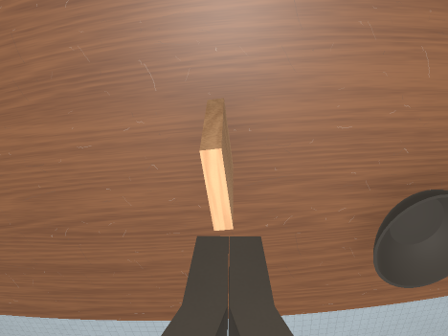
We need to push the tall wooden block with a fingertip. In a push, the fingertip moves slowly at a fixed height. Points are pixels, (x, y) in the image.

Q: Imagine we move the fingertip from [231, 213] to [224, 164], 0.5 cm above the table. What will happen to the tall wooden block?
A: It slides along with almost no turn.

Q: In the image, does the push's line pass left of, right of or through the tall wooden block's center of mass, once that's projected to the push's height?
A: Through it

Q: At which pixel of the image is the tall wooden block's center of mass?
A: [219, 159]

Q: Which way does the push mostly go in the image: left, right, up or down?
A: up
